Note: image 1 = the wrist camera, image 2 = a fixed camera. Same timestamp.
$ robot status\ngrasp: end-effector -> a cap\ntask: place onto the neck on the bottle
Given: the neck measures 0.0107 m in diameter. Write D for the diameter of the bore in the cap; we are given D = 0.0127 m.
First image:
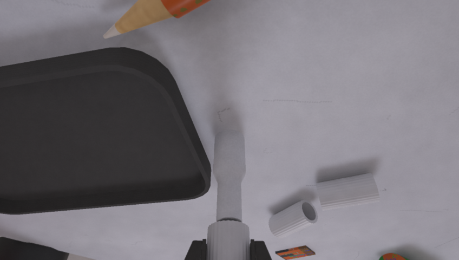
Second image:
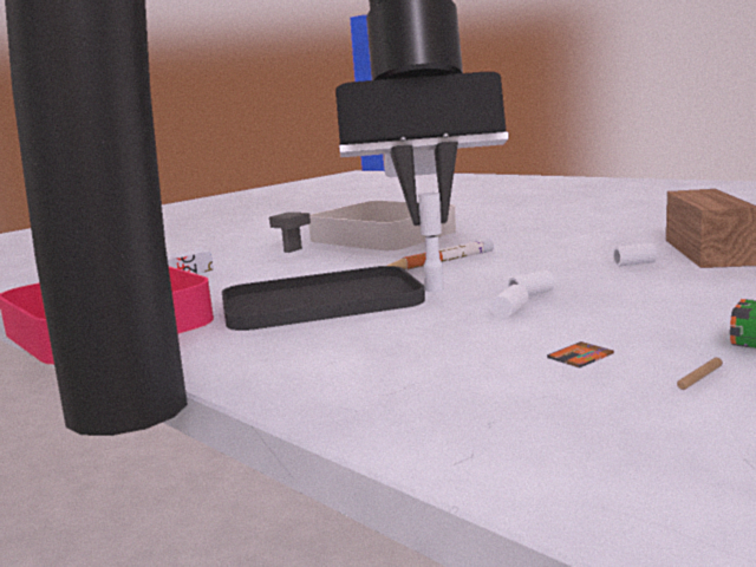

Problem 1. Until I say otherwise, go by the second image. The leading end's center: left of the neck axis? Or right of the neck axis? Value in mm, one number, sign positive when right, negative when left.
0
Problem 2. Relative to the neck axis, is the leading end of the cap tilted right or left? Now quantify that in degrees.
0°
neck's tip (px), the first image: (229, 223)
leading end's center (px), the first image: (228, 228)
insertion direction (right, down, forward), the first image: [0.00, -0.75, 0.66]
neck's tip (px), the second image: (431, 236)
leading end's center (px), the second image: (431, 233)
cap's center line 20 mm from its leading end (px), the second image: (429, 208)
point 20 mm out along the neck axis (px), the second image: (430, 211)
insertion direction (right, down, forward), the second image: [0.08, 0.96, 0.25]
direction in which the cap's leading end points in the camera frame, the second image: [0.07, 0.96, 0.26]
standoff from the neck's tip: 3 mm
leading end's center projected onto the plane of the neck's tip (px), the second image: (431, 236)
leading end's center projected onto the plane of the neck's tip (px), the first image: (228, 222)
